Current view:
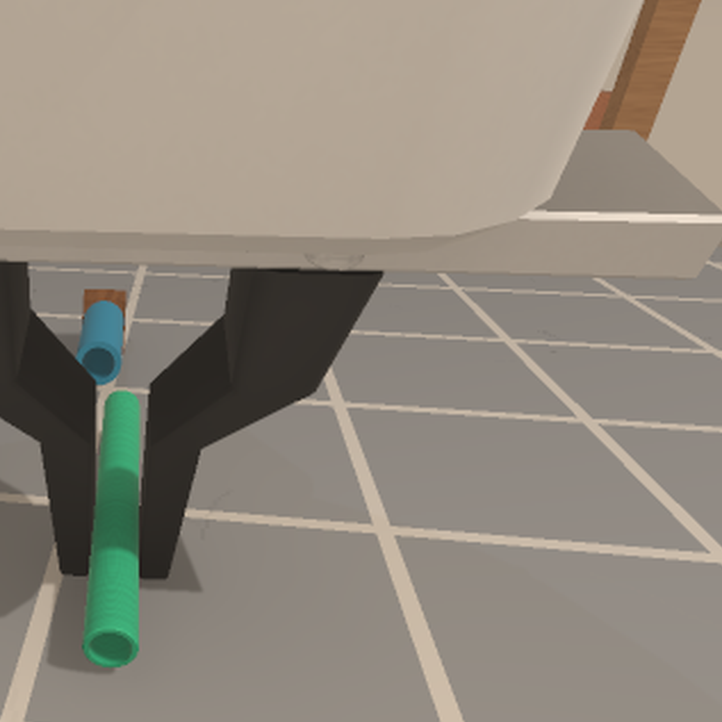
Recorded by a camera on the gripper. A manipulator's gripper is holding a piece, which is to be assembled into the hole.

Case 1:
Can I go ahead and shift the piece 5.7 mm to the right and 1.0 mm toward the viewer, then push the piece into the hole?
Not yet. That move goes the wrong way. Swing the piece's back end 2 degrees toward the viewer, pivoting on its leading end. Move the piece 5.7 mm to the left and 1.0 mm toward the viewer. Then guide it straight in.
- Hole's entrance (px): (98, 363)
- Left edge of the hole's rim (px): (81, 362)
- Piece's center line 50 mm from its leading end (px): (114, 560)
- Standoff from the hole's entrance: 19.8 mm
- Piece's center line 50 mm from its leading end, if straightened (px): (115, 549)
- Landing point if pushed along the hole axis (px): (123, 370)
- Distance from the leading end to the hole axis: 5.8 mm
